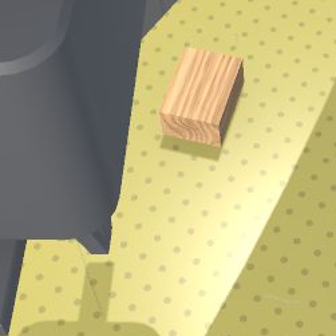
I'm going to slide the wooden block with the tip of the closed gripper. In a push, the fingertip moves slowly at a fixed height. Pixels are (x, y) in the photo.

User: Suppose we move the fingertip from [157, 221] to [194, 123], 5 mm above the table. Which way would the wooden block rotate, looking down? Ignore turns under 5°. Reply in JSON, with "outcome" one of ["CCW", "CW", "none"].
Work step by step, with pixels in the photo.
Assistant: In the photo, it goes mostly up.
The center of mass is at [203, 96].
The push's line passes through the center of mass.
Pushing up, through the center of mass, slides it with almost no turn.
Answer: {"outcome": "none"}
